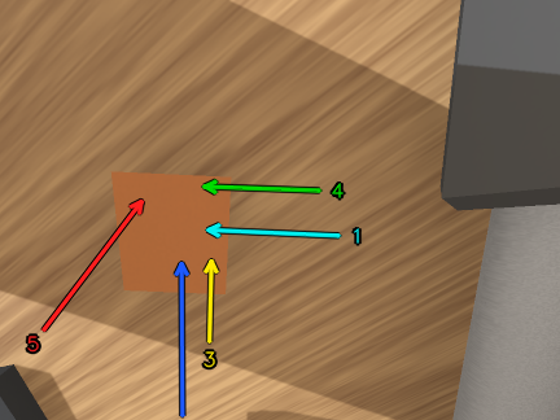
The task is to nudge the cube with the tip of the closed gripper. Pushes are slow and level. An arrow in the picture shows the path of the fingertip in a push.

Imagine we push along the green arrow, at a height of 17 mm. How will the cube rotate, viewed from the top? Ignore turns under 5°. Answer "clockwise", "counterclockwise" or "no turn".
counterclockwise
